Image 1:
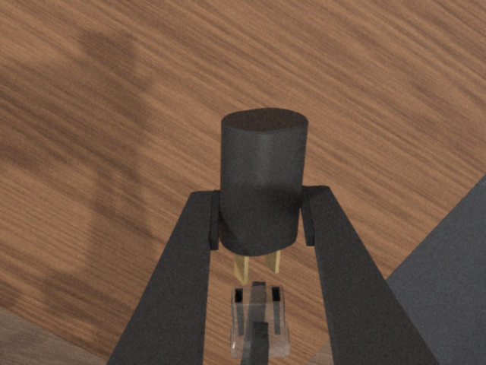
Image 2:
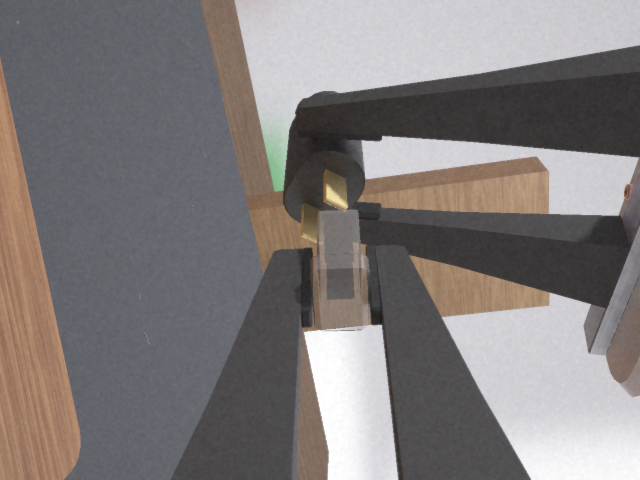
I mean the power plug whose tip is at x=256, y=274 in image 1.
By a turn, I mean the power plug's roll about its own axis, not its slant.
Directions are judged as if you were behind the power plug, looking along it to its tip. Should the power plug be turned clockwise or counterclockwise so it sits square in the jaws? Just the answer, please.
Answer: clockwise
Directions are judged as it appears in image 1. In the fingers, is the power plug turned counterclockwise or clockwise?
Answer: counterclockwise
